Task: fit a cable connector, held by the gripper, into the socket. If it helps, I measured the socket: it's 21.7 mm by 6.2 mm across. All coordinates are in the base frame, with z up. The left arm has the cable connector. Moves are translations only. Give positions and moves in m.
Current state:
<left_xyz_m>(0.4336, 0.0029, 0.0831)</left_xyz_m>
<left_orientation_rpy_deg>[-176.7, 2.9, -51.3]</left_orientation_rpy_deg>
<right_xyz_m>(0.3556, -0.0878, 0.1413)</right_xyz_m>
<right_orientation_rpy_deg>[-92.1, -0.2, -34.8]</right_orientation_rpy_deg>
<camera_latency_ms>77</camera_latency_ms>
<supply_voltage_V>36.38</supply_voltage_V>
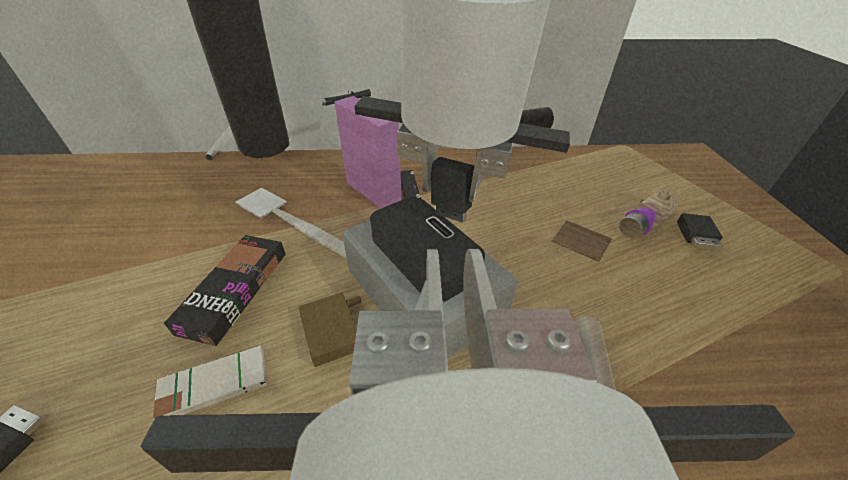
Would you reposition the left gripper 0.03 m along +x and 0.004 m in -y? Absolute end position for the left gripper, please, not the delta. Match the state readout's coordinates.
(0.4636, -0.0011, 0.0831)

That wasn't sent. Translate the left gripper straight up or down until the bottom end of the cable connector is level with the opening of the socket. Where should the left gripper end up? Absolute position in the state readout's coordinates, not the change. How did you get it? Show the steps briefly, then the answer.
Now at (0.4336, 0.0029, 0.0831)
Move by (0.0000, 0.0000, -0.0062)
x: 0.4336 + 0.0000 = 0.4336
y: 0.0029 + 0.0000 = 0.0029
z: 0.0831 - 0.0062 = 0.0769
Final answer: (0.4336, 0.0029, 0.0769)
